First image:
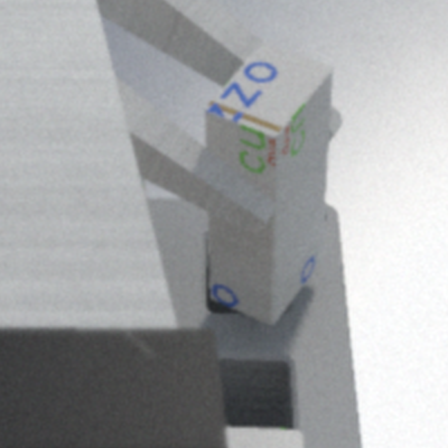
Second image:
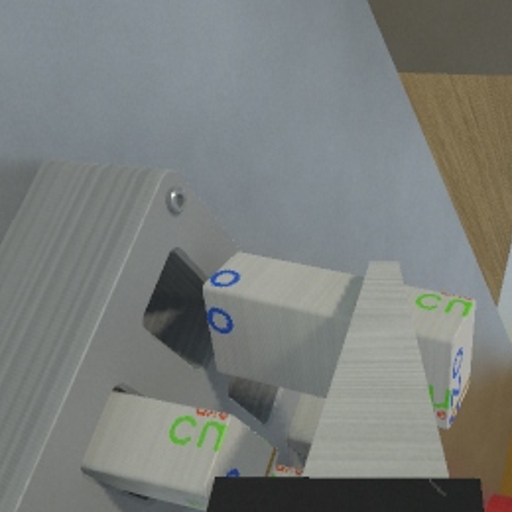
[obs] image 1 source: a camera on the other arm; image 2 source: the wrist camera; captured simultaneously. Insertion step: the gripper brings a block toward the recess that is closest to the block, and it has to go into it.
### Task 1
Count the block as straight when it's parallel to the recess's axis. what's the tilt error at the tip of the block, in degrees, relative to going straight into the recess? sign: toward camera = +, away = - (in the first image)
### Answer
-4°
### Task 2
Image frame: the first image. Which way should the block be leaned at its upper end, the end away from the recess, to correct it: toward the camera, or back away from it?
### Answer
Back away from it
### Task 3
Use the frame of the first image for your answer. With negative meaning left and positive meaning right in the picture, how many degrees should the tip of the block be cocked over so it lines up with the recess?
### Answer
-2°
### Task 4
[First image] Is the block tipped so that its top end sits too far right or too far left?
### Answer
left
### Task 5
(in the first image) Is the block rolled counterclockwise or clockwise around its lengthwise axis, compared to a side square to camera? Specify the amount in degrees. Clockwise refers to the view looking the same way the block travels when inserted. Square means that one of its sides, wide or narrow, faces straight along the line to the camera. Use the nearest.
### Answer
clockwise, 29 degrees
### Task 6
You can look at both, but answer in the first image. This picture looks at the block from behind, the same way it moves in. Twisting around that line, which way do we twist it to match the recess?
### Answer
Counterclockwise.
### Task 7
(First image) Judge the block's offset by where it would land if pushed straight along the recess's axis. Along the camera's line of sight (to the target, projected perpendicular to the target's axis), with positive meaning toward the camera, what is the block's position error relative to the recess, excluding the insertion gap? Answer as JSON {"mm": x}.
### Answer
{"mm": 6.1}
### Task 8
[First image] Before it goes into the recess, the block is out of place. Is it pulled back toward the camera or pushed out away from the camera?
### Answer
Pulled back
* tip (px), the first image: [267, 276]
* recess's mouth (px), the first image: [246, 270]
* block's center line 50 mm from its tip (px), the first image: [269, 103]
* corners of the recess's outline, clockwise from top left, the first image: [207, 231], [283, 233], [288, 312], [206, 309]
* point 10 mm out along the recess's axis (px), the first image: [247, 237]
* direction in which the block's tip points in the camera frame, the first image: [0.09, 0.74, 0.67]
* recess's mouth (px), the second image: [189, 313]
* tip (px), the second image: [227, 312]
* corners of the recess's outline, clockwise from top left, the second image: [174, 248], [228, 304], [203, 373], [143, 324]
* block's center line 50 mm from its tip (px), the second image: [443, 361]
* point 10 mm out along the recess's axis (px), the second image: [230, 319]
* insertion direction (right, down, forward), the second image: [-0.93, -0.15, 0.33]
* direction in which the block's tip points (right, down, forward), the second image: [-0.94, -0.22, 0.28]
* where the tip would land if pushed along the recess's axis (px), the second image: [210, 309]
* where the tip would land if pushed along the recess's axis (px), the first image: [266, 291]
